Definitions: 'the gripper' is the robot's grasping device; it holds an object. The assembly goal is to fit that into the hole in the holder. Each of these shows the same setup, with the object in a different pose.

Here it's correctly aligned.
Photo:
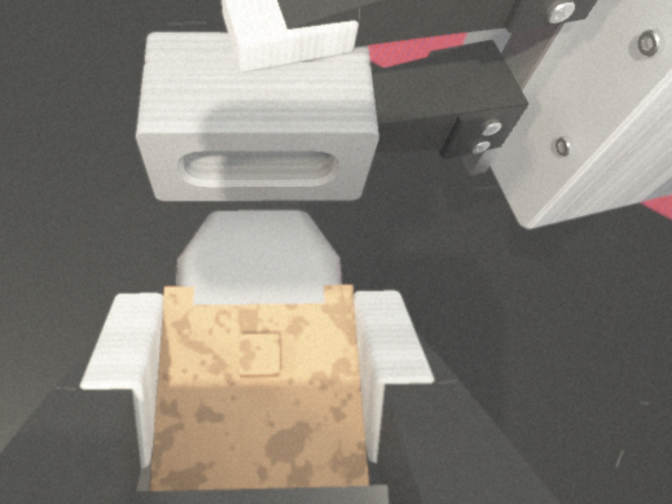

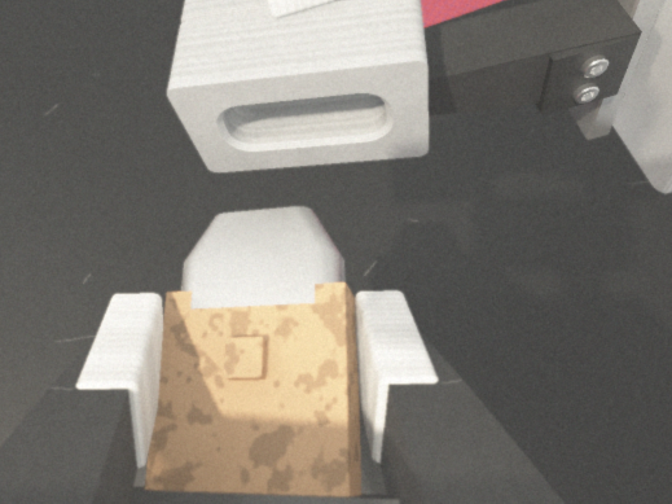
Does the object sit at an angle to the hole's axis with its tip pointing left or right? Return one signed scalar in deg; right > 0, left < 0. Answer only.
-1

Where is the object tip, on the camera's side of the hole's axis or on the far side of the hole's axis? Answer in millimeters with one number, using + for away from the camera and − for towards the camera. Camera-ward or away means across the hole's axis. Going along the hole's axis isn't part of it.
11.6

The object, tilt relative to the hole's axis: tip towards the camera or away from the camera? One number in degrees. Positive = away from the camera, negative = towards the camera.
-6

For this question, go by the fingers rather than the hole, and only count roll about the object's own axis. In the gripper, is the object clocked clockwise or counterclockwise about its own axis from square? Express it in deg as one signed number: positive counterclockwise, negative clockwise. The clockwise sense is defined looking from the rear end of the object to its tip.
18

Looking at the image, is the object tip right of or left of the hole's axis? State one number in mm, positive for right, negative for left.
-5.8
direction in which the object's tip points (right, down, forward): [0.03, -0.90, 0.43]

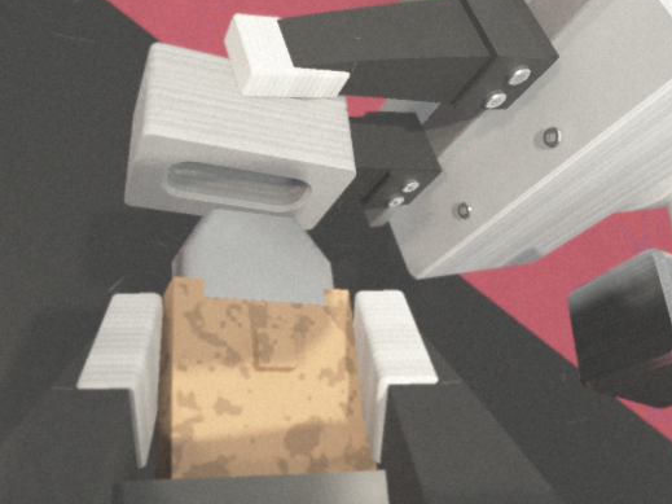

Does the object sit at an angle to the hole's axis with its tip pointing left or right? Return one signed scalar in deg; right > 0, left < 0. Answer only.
-2

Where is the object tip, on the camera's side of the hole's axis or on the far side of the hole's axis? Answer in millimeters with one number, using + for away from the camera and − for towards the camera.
-5.7

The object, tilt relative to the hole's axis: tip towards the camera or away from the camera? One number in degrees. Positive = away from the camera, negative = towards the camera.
1

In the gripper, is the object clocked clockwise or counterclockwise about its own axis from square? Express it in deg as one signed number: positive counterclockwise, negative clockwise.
-20

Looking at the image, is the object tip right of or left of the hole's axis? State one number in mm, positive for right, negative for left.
2.2
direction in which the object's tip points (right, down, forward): [-0.09, -0.84, 0.54]

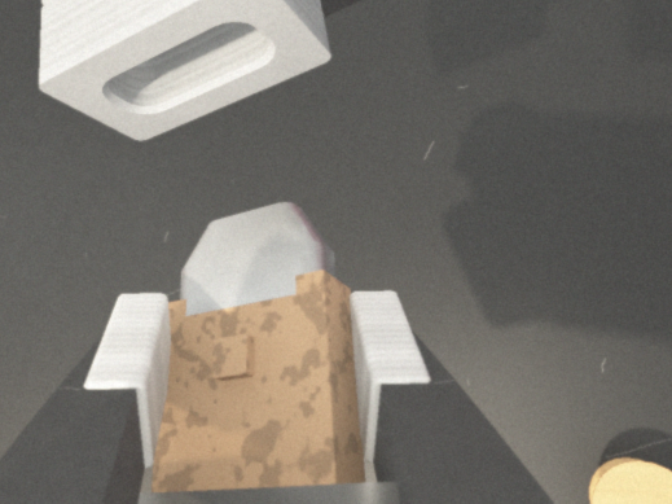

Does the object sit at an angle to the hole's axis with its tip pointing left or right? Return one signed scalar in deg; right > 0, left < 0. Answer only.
6

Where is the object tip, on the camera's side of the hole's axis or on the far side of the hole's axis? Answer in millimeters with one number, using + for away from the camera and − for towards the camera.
18.4

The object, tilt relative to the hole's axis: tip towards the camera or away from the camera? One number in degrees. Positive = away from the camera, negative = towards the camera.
5

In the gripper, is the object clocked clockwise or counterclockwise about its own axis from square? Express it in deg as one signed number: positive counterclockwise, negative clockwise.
31

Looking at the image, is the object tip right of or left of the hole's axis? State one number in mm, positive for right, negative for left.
9.0
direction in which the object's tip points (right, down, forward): [-0.02, -0.88, 0.47]

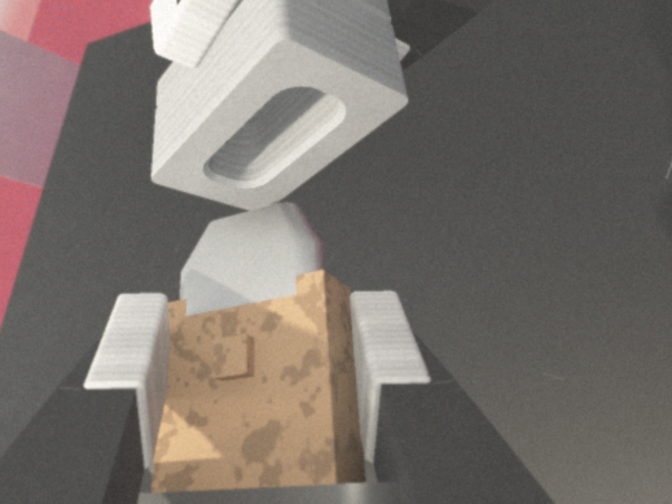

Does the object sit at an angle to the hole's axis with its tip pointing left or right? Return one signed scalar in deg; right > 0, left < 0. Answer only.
2

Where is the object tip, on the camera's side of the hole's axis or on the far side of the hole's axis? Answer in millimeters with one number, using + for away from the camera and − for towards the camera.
13.0

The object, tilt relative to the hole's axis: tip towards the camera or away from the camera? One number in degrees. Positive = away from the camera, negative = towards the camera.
-2

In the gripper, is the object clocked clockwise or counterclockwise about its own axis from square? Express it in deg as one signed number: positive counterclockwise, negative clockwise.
31

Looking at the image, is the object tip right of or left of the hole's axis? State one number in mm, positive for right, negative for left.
-3.1
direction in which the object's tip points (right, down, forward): [-0.02, -0.88, 0.47]

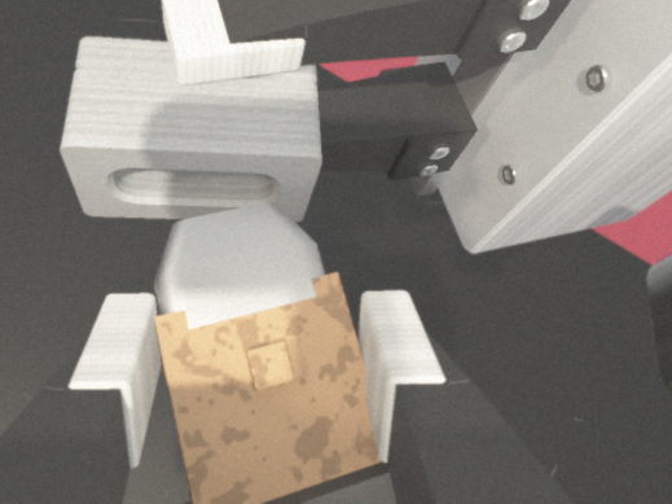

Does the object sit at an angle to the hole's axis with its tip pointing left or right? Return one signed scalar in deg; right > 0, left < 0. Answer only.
-15

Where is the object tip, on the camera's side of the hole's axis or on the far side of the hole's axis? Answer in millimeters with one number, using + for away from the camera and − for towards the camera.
-1.3

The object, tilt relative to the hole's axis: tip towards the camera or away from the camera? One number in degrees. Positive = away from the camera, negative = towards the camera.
-12

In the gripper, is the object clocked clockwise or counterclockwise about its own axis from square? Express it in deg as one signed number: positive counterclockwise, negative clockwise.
-10

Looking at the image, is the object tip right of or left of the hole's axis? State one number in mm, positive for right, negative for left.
5.3
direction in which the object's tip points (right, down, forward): [-0.26, -0.94, 0.23]

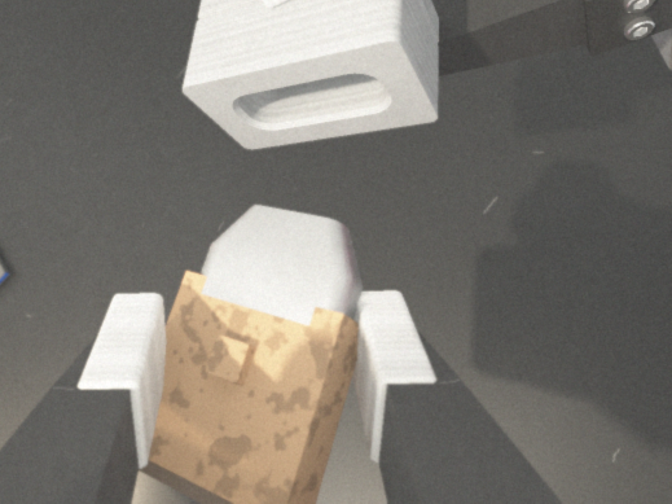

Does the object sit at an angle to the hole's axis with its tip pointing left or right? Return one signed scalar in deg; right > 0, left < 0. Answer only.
12

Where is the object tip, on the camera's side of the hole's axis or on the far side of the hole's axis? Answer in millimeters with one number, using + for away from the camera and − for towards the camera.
1.9

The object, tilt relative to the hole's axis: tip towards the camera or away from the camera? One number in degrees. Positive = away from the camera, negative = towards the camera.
-7

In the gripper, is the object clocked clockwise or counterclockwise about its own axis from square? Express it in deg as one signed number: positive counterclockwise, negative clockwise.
29

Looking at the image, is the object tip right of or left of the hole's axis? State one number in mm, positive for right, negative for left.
0.6
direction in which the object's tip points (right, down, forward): [0.31, -0.91, 0.26]

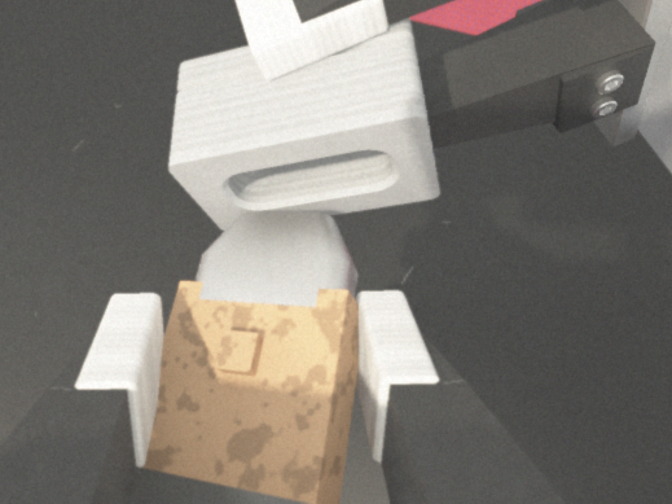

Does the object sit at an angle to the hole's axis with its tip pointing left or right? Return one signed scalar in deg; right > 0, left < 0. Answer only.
12

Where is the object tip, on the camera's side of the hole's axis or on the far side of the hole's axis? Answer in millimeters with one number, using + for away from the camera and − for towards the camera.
8.0

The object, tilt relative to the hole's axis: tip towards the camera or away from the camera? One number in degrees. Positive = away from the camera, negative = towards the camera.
-3

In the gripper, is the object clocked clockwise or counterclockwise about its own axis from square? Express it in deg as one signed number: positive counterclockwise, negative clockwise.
24

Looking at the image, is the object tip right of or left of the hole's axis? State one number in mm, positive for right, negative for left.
-4.0
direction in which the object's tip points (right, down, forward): [0.19, -0.87, 0.46]
